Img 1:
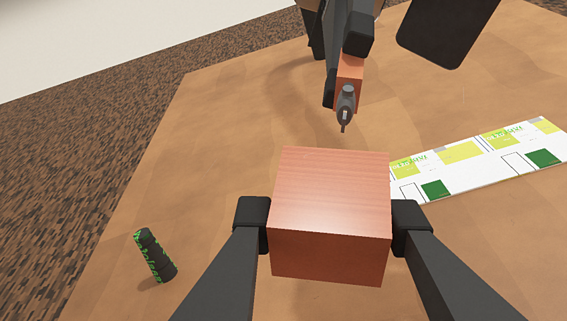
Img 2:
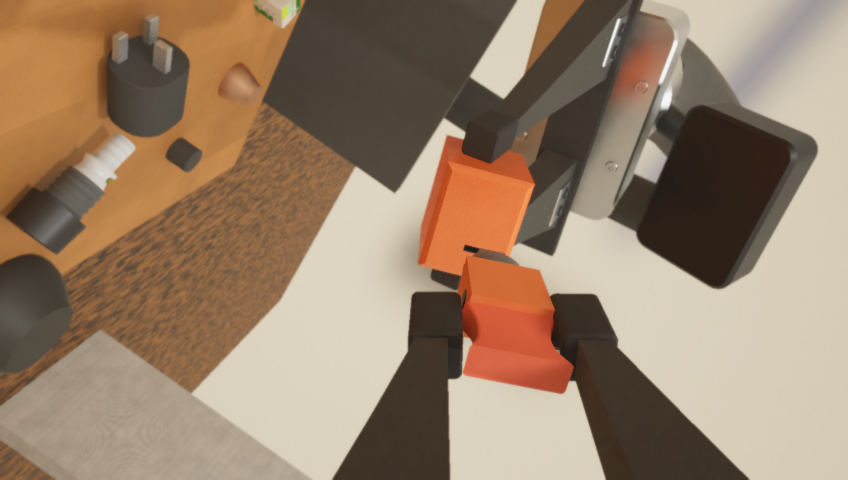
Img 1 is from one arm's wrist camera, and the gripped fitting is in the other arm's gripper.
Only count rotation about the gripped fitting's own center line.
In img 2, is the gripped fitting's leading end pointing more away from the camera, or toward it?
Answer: Away

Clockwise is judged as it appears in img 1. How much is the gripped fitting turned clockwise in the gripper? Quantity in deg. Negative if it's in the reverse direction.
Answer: -12

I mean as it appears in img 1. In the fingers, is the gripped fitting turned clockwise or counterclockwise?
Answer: Counterclockwise

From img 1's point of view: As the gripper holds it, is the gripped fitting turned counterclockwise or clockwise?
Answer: Counterclockwise

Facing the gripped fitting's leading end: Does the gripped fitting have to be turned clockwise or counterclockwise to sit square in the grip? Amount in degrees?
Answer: 12° clockwise
